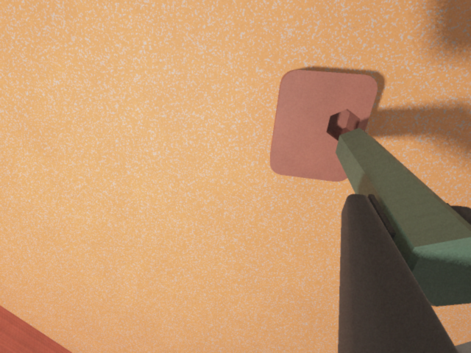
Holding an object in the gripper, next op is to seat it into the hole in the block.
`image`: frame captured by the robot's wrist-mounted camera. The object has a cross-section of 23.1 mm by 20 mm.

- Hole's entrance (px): (342, 125)
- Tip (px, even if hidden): (353, 145)
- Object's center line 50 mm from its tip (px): (379, 178)
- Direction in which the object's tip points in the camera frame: [0.24, -0.41, 0.88]
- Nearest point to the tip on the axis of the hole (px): (355, 136)
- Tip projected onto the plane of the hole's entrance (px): (341, 133)
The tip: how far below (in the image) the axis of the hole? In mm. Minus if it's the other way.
5.8
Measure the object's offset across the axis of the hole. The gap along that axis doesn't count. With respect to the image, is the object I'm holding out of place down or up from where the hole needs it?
down
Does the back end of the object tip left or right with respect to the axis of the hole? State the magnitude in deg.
Left, 4.3°
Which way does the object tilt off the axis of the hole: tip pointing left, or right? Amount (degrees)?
Right, 4.3°
